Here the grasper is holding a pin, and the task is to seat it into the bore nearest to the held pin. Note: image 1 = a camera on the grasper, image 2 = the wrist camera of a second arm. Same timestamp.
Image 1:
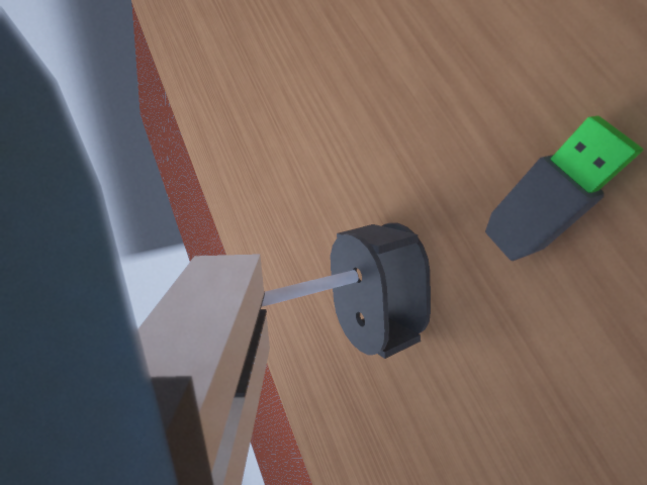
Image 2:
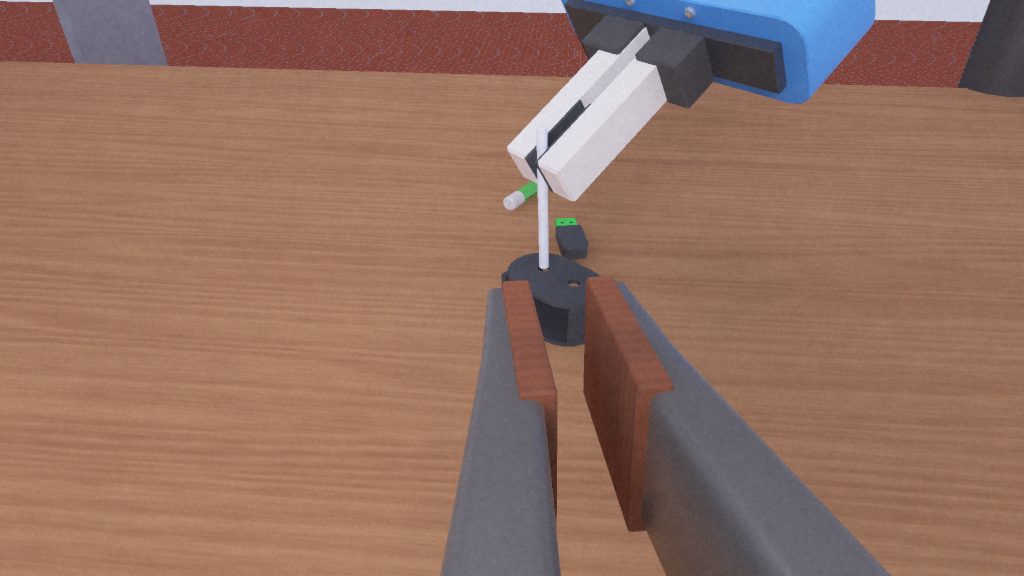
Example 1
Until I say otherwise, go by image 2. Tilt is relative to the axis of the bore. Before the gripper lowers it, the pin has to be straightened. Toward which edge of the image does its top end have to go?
Right
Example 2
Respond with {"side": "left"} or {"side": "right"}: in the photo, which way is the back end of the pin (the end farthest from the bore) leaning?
{"side": "left"}
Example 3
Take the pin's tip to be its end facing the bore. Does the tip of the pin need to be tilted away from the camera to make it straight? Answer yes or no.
yes
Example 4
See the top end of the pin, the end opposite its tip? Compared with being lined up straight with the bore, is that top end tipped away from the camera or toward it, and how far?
Away from the camera, 3 degrees.
